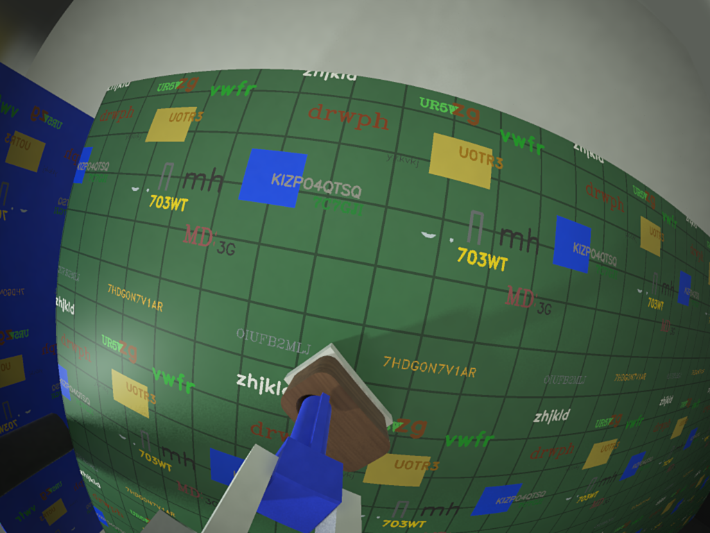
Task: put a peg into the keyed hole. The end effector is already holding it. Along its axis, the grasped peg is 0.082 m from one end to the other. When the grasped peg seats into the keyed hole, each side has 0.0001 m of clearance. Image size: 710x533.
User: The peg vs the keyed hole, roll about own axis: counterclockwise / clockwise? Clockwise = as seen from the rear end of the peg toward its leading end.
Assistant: Counterclockwise
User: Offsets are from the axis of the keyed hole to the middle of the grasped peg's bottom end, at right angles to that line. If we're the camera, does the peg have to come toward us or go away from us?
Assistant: away from us
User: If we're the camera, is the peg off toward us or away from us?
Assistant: toward us
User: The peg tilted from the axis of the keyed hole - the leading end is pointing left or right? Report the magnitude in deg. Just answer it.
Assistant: Left, 1°
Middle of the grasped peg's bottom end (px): [316, 408]
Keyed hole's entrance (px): [311, 407]
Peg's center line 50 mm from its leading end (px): [304, 458]
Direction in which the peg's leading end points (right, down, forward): [-0.01, 0.00, 1.00]
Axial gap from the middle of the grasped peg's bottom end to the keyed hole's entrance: 7.5 mm
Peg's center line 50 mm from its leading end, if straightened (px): [302, 456]
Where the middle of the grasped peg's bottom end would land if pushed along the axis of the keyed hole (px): [318, 403]
